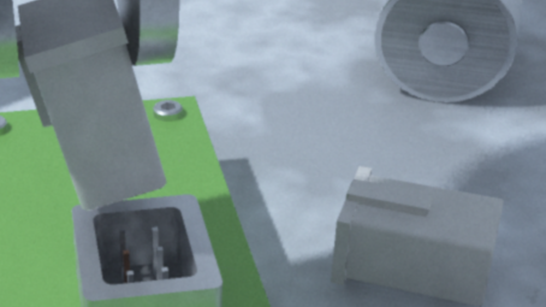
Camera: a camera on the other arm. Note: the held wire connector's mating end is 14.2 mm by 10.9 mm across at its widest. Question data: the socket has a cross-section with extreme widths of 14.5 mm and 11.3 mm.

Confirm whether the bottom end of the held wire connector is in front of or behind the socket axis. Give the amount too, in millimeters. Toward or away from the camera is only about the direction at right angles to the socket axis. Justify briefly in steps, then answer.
Tip at (118, 171), socket at (143, 243)
Gap along the axis ≈ 4.4 mm
Pushed straight in, it lands at (119, 200)
Its miss has a component of 44.5 px away from the viewer
Scale that way ≈ 4.62 px/mm
Offset = 44.5 / 4.62 = 9.6 mm
Final answer: behind, 9.6 mm
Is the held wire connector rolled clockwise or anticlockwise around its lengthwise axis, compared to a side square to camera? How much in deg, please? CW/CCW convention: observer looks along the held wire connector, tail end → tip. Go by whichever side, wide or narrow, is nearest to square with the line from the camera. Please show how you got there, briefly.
Across its tip, its midline runs from (77, 184) to (159, 159)
Square to the camera, that would run from (77, 185) to (159, 158)
So it's rolled about 2° clockwise
Final answer: clockwise, 2°
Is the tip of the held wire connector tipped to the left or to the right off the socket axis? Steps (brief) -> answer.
Tip at (118, 171)
20 mm back along its center line: (73, 32)
If it were straight, that would be at (112, 28)
The difference has a component of 39.5 px to the left
At about 8.54 px/mm, that's 39.5 / 8.54 = 4.6 mm
Its tail end leans asin(4.6 / 20) = 13° that way, so its tip points to the right
Final answer: right
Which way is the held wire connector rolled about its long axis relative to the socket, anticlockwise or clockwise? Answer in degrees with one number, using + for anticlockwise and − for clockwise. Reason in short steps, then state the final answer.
Across its tip, its midline runs from (77, 184) to (159, 159)
Matched to the socket, that would run from (77, 183) to (159, 159)
So it's rolled about 1° anticlockwise
Final answer: 1
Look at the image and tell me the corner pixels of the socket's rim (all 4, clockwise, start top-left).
(92, 214), (179, 206), (199, 275), (103, 285)
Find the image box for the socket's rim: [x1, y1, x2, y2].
[92, 206, 199, 285]
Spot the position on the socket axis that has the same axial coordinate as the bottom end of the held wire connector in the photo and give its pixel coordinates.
(142, 214)
